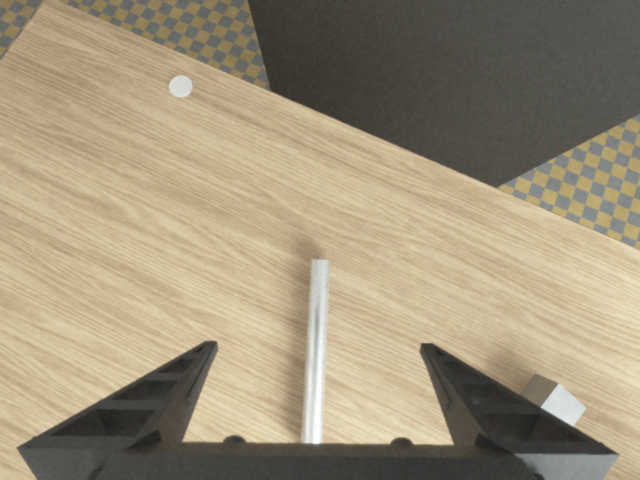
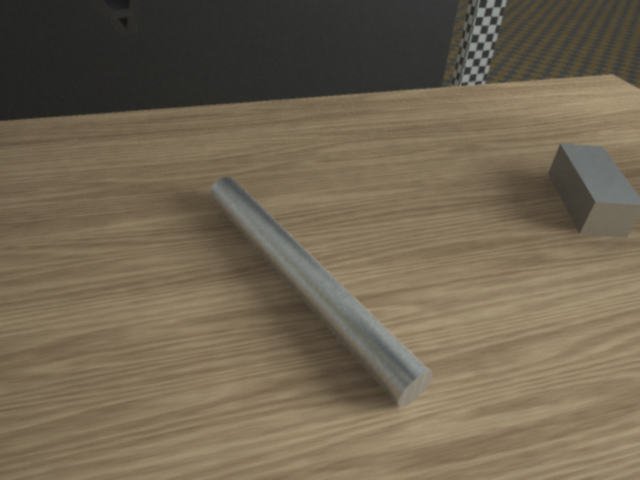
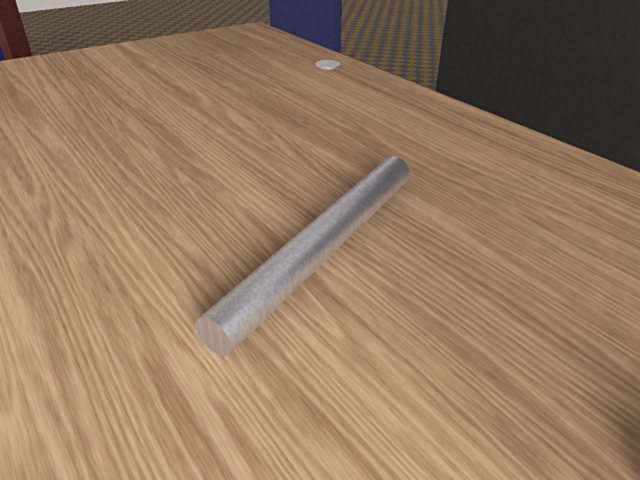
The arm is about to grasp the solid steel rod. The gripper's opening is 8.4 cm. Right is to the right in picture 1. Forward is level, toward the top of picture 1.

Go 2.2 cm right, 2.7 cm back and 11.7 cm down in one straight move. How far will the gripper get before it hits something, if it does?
About 11.3 cm
